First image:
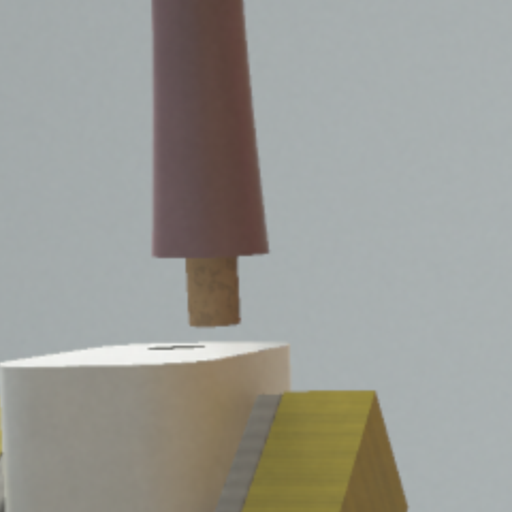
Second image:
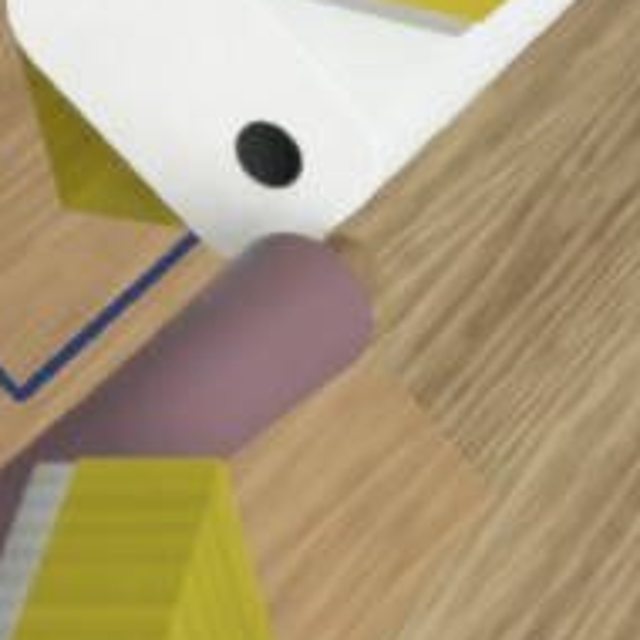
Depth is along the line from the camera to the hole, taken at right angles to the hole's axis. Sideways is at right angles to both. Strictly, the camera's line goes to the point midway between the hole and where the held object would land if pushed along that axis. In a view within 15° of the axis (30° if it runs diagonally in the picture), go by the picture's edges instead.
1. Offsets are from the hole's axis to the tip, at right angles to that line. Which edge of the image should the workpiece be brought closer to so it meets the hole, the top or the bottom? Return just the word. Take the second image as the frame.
top
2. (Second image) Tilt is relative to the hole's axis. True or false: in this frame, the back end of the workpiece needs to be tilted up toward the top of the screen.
False
